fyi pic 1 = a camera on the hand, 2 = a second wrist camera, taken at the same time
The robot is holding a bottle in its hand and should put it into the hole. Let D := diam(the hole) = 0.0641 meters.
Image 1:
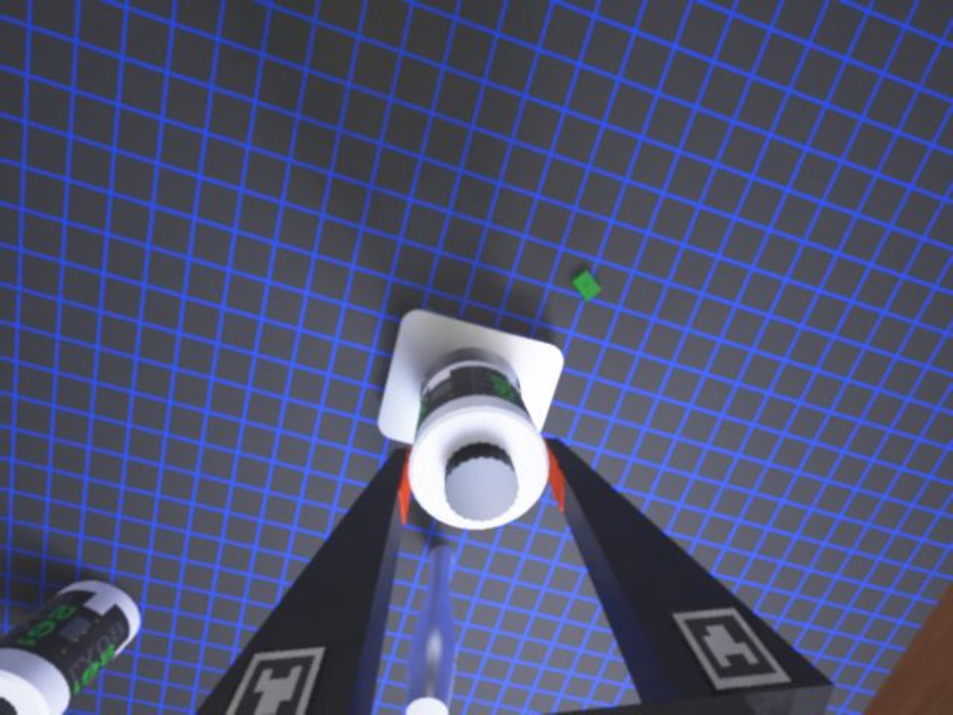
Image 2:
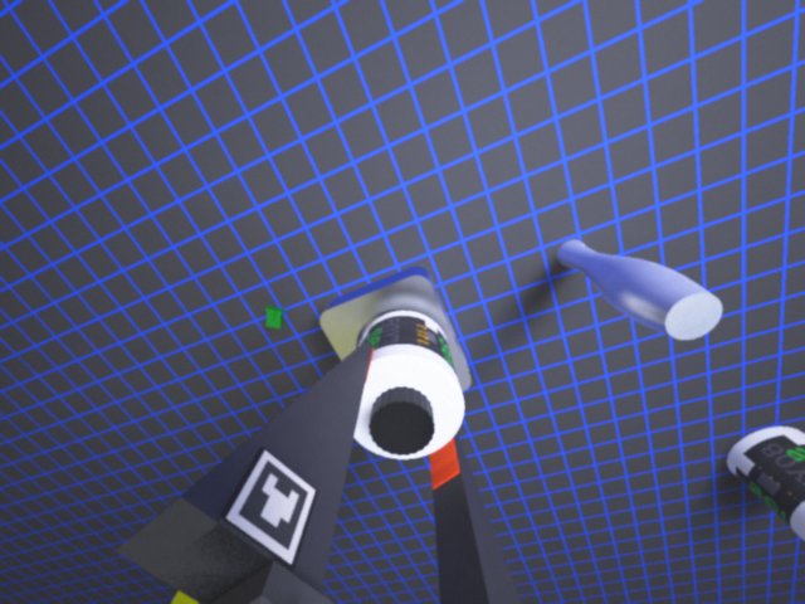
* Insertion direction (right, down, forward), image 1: [-0.02, -0.22, 0.98]
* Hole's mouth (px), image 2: x=399, y=349
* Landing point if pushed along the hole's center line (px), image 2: x=404, y=346
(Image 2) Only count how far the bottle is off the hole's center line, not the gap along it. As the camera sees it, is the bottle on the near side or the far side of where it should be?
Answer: the near side
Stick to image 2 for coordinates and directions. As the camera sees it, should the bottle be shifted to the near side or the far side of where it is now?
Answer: the far side
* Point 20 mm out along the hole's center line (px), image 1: x=471, y=409
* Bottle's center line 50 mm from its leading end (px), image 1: x=477, y=453
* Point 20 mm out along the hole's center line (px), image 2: x=398, y=365
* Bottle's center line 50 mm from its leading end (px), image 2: x=402, y=393
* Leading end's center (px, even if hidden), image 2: x=403, y=351
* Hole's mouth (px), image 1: x=471, y=397
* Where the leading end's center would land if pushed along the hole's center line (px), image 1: x=471, y=404
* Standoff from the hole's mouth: 7.1 mm
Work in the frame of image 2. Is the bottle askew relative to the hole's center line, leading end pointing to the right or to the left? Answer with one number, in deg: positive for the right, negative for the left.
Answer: -1
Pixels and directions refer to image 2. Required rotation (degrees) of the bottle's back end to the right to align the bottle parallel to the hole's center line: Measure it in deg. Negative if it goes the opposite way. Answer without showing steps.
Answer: -1
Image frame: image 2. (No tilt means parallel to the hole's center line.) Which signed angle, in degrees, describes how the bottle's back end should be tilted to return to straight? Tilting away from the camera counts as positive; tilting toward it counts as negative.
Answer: +5°
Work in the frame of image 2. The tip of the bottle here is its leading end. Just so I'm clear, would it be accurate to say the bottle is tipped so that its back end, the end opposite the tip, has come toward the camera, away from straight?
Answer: Yes
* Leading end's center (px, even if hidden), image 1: x=471, y=408
